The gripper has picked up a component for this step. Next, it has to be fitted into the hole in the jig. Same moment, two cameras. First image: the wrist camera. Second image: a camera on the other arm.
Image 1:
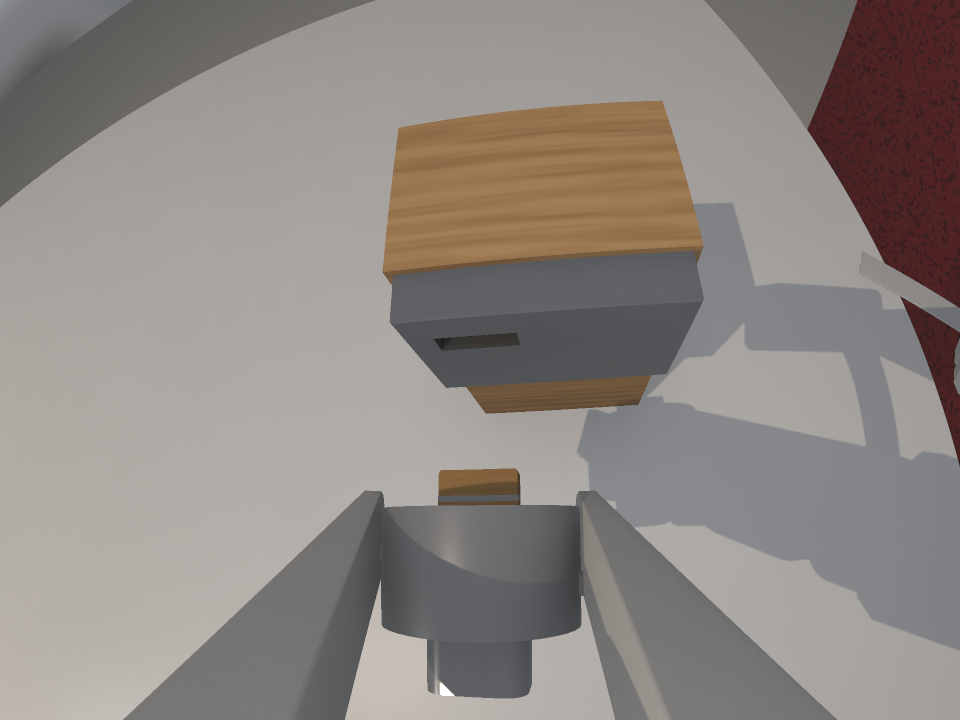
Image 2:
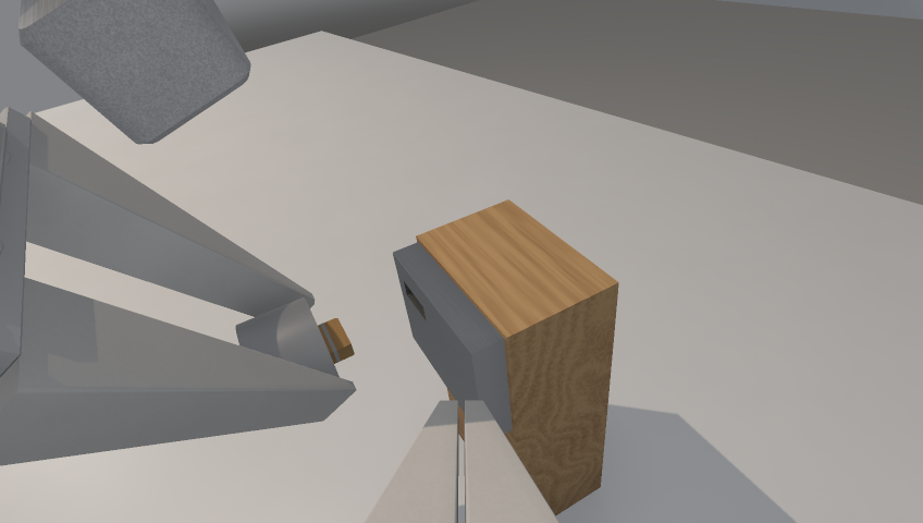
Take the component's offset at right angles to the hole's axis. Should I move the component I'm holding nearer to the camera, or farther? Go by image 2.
I should move it nearer.
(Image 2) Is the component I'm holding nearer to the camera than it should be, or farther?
It's farther than it should be.
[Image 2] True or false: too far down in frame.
True
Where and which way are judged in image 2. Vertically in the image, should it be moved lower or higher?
Higher
